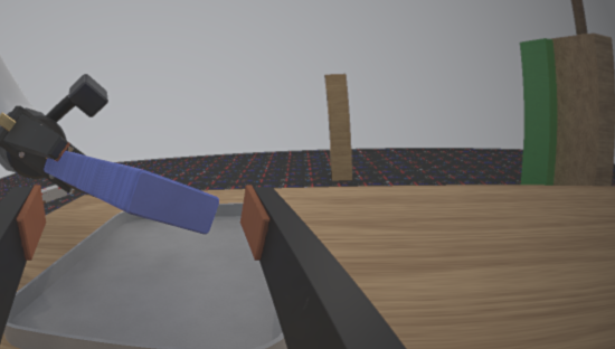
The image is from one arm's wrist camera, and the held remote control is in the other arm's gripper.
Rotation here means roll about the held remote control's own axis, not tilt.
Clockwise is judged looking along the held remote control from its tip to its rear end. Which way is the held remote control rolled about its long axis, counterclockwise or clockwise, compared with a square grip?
counterclockwise
